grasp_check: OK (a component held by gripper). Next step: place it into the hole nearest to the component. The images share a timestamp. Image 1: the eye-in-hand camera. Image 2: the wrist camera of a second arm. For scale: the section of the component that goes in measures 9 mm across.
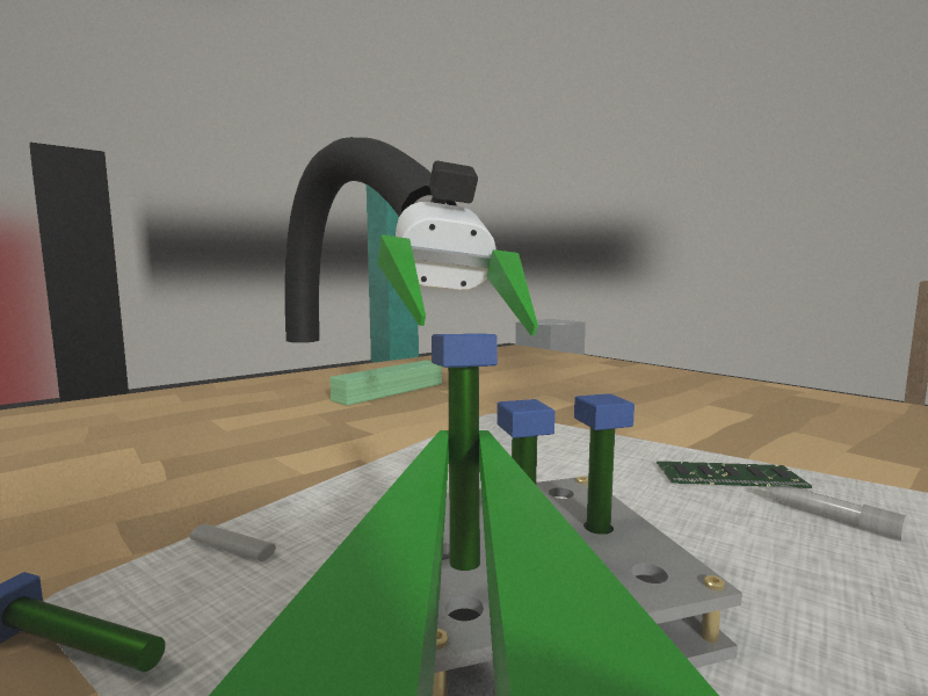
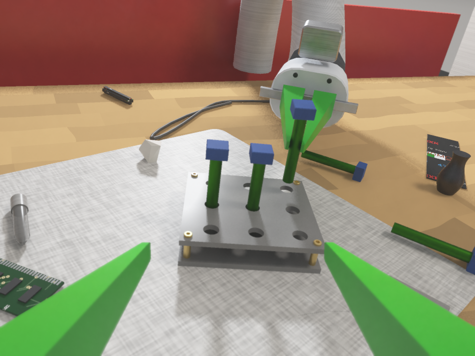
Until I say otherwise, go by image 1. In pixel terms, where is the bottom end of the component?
[464, 563]

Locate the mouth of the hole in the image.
[464, 607]

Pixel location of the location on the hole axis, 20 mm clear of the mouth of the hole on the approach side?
[464, 543]

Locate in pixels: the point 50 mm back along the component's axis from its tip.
[463, 394]

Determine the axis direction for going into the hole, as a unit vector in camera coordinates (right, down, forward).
[0.00, 0.99, 0.15]

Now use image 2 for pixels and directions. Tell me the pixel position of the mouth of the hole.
[286, 189]

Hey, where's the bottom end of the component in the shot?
[287, 180]

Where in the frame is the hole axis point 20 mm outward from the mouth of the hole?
[290, 168]

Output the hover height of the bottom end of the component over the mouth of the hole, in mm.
11.0 mm

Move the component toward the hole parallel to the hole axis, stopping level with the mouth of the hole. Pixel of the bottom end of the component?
[285, 191]

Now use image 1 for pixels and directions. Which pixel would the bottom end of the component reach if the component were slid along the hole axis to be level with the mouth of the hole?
[464, 597]

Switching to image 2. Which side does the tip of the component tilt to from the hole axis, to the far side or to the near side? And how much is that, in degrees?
Far side, 6.2°

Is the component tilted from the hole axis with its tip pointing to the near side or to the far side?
Far side

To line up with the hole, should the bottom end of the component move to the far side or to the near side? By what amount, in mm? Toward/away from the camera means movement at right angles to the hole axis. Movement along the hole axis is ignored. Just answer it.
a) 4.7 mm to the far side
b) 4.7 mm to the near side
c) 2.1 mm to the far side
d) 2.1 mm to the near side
a

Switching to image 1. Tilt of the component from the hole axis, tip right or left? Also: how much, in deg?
Right, 0.5°
